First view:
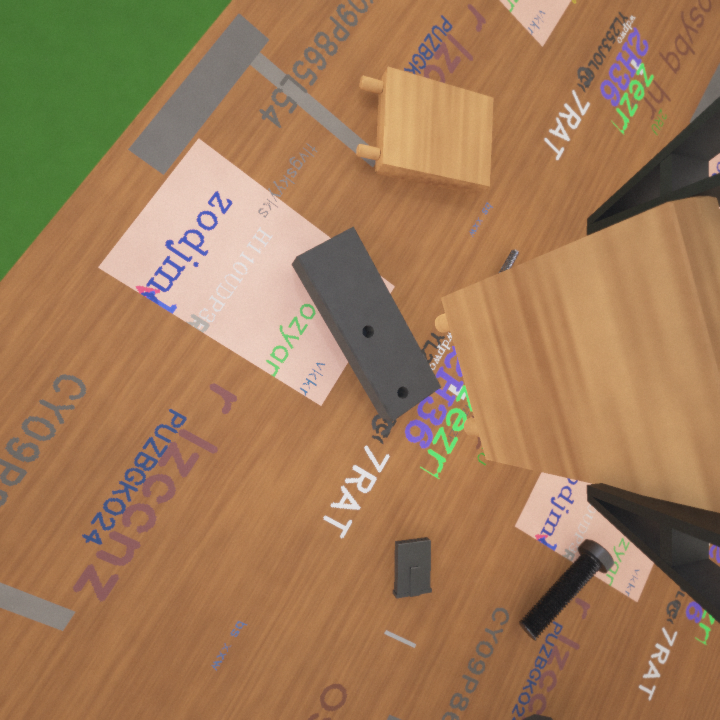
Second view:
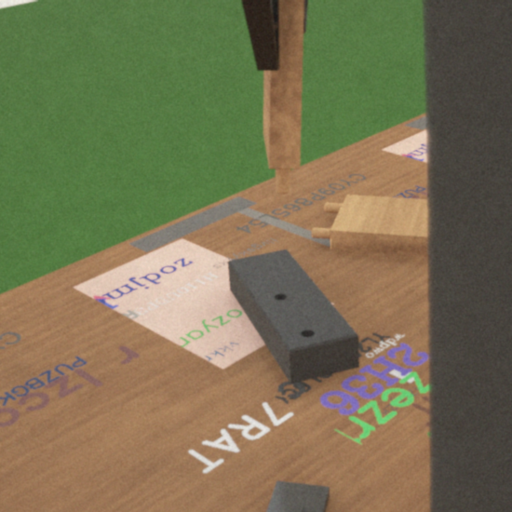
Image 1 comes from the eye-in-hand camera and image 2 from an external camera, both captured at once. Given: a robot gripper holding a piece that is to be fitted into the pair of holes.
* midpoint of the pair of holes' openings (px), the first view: (385, 362)
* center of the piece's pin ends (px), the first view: (455, 375)
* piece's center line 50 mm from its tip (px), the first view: (593, 363)
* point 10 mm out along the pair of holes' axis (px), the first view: (393, 362)
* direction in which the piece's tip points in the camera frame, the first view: [-0.35, 0.08, 0.93]
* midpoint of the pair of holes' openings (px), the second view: (293, 314)
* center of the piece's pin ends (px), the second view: (280, 178)
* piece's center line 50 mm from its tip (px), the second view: (282, 53)
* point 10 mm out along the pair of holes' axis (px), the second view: (292, 295)
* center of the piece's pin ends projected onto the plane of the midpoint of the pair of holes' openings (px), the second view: (287, 318)
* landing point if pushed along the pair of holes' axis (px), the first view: (381, 370)
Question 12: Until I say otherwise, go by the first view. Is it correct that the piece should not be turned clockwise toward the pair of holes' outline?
Yes
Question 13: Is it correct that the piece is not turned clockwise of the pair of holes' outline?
No
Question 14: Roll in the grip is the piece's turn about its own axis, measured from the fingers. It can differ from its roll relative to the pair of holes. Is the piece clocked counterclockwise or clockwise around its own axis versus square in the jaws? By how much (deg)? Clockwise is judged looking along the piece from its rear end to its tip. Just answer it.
counterclockwise, 15°
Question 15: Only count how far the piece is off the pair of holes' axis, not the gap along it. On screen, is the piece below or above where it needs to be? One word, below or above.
below
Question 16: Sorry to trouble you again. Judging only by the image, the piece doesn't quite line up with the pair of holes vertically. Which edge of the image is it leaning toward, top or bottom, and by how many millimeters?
Bottom, 4.1 mm
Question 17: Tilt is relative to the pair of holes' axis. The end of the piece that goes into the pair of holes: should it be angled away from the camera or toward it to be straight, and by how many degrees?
Away from the camera, 3°
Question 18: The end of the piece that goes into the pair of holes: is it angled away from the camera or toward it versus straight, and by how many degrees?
Toward the camera, 3°
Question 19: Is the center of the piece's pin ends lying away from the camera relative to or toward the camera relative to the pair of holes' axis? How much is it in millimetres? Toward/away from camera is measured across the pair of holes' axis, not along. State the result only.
toward, 2.0 mm
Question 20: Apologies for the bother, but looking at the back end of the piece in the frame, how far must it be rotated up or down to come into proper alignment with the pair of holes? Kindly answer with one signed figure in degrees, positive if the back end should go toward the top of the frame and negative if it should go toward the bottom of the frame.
-5°
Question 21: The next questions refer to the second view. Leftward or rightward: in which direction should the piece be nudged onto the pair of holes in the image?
Rightward
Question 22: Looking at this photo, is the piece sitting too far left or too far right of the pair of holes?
It's sitting too far left.
